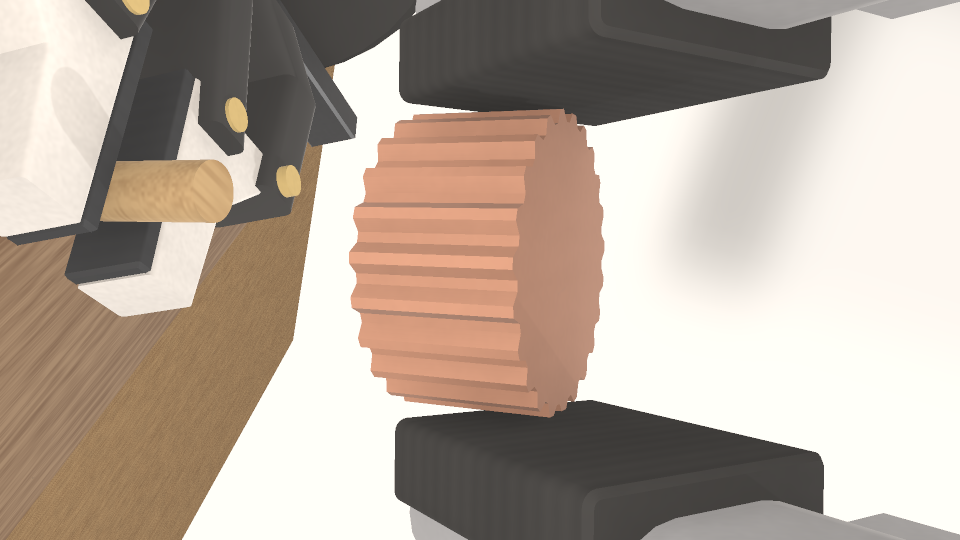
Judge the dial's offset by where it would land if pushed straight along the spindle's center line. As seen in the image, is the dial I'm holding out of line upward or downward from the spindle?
downward
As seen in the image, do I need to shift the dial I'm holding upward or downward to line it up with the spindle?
upward
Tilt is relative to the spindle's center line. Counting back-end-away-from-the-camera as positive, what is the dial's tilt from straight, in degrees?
-2 degrees
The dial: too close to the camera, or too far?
Too close
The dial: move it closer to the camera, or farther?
Farther
